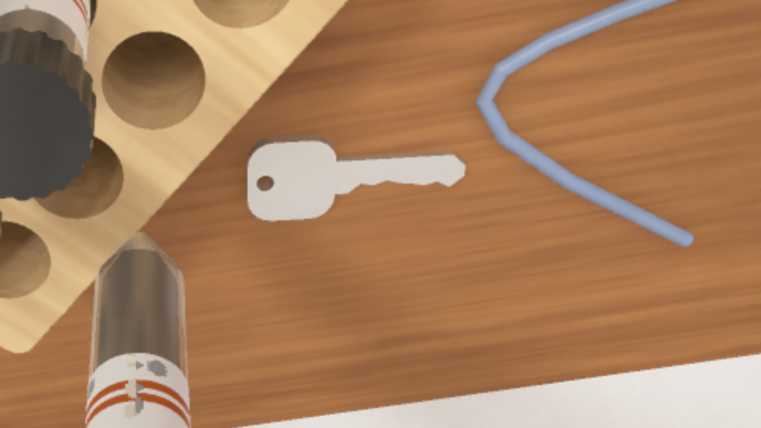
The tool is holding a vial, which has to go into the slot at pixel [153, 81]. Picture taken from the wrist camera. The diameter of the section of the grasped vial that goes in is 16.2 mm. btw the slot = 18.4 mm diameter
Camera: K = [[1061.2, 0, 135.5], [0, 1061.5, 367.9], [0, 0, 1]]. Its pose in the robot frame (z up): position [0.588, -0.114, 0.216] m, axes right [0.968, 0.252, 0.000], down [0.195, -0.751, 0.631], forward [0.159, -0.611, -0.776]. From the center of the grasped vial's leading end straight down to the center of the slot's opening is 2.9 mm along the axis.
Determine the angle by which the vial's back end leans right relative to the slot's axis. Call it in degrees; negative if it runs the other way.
-1
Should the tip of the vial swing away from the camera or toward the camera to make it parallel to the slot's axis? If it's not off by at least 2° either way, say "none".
none
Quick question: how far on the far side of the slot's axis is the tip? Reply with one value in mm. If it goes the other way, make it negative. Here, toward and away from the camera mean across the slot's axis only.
31.1
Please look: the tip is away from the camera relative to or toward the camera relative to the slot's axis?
Away
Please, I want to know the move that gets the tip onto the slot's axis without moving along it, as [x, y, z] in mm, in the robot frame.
[-5.6, 30.7, 0.0]
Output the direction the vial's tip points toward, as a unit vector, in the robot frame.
[0.00, 0.02, -1.00]
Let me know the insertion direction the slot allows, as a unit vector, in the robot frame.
[0.00, 0.00, -1.00]
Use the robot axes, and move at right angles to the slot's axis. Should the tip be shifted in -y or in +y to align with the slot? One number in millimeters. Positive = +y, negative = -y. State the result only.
30.7
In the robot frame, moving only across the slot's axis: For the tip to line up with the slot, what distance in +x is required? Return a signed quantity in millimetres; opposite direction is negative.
-5.6
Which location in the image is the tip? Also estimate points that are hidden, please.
(140, 241)
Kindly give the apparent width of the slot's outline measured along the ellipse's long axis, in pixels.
104 px
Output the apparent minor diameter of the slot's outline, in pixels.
98 px
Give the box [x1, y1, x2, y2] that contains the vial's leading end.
[129, 232, 150, 250]
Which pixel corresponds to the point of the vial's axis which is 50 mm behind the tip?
(137, 419)
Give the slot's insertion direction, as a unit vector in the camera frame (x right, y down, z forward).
[0.00, -0.63, 0.78]
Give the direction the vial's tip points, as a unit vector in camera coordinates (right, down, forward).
[0.01, -0.65, 0.76]
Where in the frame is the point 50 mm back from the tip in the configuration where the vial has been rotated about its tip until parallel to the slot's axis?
(141, 413)
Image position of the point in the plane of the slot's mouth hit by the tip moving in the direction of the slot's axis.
(140, 233)
